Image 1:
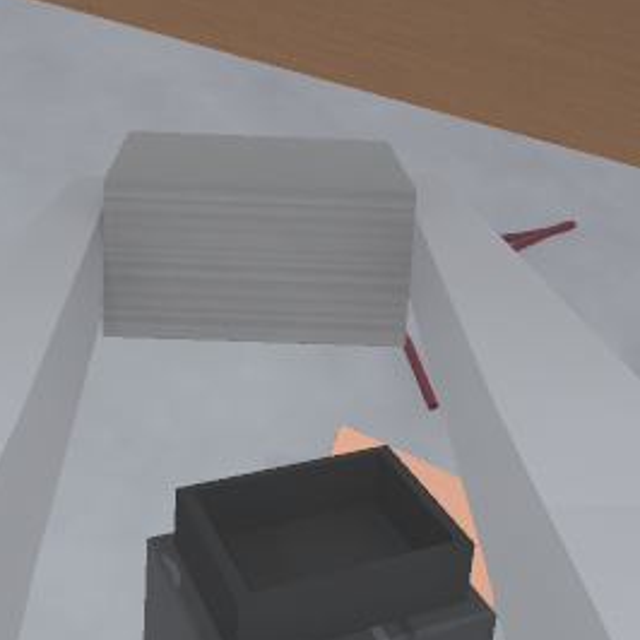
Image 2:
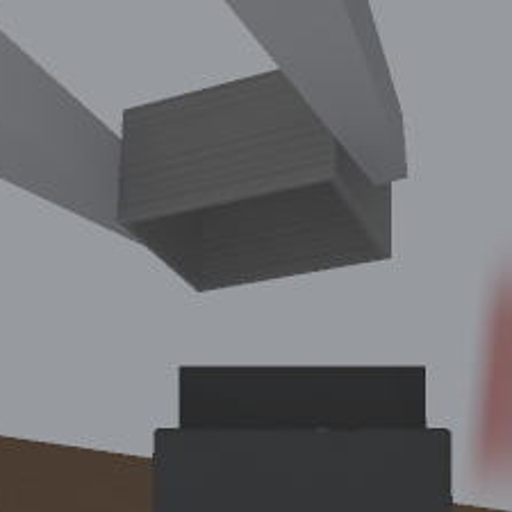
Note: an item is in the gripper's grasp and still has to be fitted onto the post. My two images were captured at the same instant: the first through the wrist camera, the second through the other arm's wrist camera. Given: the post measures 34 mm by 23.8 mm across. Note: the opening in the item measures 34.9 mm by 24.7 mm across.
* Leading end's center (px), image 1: [253, 302]
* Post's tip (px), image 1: [321, 515]
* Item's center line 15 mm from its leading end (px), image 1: [258, 195]
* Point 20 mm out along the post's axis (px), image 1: [334, 387]
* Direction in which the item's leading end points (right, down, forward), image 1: [-0.04, 0.97, 0.22]
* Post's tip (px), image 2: [302, 388]
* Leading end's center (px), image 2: [258, 241]
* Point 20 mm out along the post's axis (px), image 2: [302, 260]
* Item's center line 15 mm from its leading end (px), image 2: [260, 159]
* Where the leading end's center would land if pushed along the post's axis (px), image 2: [257, 406]
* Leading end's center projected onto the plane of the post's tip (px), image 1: [241, 476]
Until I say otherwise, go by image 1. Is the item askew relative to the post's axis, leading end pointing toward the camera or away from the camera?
Toward
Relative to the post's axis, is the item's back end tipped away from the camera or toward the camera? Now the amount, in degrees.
5° away
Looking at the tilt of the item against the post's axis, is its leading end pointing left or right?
Right
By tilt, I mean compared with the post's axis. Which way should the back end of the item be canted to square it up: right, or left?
It should be canted right.
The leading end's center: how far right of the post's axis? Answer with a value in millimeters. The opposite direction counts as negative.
-11.7
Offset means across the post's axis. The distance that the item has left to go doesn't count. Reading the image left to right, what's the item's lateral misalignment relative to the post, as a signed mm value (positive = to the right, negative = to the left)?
-11.7 mm
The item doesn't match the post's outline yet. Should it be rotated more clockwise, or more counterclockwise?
It should be rotated more counterclockwise.
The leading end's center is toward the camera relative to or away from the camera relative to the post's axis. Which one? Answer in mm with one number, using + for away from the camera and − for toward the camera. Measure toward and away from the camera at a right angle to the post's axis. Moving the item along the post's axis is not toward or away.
6.9
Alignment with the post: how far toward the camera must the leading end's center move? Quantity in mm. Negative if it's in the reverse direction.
6.9
